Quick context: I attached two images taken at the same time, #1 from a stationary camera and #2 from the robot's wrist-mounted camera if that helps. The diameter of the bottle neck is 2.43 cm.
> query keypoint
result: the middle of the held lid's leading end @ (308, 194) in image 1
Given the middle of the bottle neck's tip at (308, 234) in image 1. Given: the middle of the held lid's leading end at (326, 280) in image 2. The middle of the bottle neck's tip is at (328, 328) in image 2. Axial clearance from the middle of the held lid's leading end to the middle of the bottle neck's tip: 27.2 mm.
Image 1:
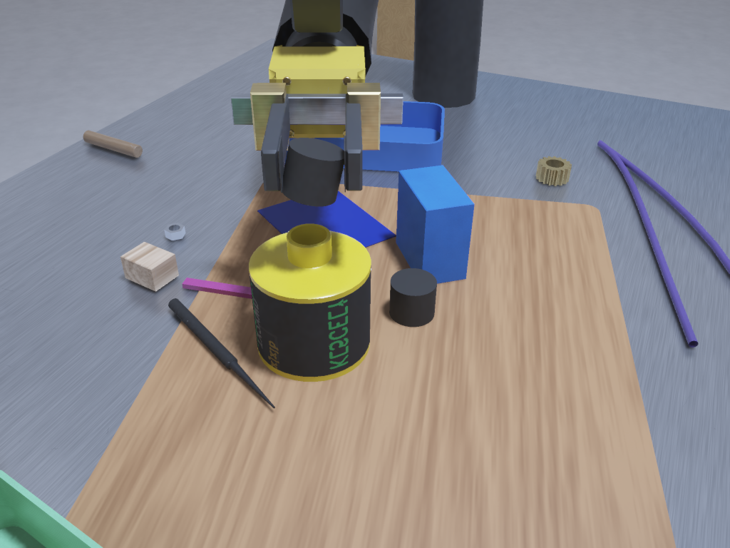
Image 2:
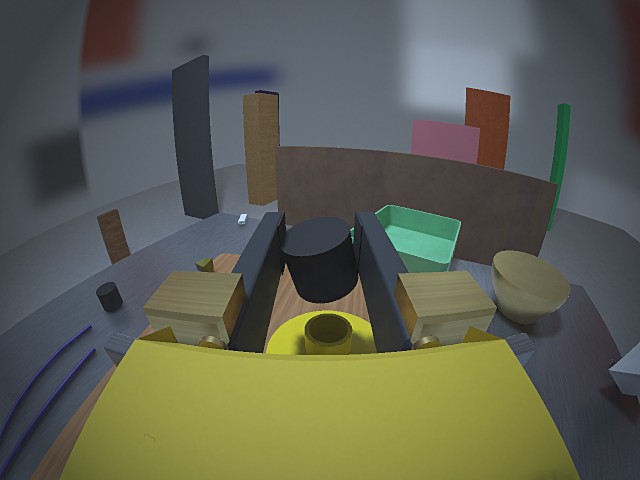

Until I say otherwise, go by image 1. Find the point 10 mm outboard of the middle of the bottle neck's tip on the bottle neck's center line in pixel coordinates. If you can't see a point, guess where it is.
(308, 219)

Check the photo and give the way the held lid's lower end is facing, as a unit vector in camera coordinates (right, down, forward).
[-0.23, 0.85, 0.48]

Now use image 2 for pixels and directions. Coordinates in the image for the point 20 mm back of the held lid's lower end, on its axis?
(316, 244)

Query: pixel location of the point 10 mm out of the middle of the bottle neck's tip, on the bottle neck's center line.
(328, 314)

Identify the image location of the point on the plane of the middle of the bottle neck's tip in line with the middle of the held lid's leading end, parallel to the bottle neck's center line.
(326, 323)

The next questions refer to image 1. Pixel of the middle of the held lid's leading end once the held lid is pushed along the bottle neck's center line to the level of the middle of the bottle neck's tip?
(310, 238)

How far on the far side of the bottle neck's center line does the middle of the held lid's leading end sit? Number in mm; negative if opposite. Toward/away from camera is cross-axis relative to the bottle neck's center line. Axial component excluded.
-3.7

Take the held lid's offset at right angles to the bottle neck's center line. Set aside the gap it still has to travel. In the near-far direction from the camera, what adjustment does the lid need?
Move it farther from the camera.

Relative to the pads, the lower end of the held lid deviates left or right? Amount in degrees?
Left, 13°

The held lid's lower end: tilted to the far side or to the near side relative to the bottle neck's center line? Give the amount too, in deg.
Near side, 5°

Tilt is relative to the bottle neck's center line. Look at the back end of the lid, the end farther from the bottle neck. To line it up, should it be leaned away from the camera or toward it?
Toward it

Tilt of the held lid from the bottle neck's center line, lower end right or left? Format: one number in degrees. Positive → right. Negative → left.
-13

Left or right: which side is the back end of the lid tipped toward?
Right

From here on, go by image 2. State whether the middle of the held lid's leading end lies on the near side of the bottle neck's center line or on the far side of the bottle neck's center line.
Far side

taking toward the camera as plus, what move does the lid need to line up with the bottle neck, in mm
+3.6 mm
